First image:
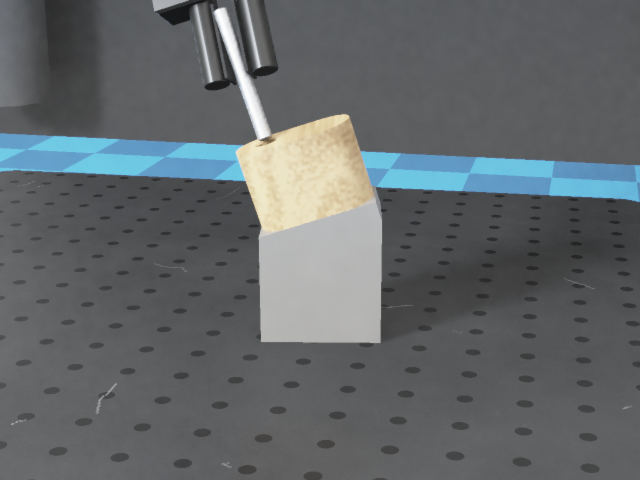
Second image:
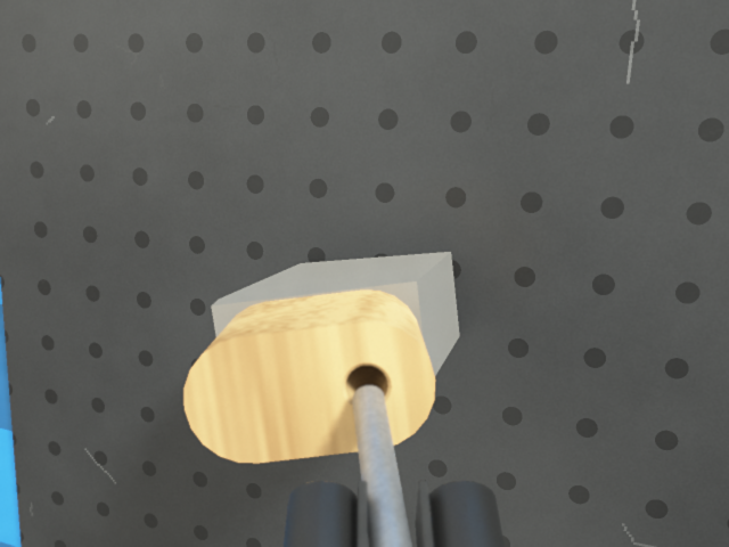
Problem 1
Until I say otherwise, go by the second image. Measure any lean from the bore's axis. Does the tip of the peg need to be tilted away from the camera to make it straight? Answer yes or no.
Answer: yes
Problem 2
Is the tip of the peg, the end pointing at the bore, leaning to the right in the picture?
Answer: No
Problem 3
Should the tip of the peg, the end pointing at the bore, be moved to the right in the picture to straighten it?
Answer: Yes
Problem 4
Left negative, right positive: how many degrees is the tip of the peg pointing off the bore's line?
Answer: -5°
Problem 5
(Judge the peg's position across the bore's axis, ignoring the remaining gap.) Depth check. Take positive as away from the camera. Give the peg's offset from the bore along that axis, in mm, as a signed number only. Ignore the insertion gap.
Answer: +2
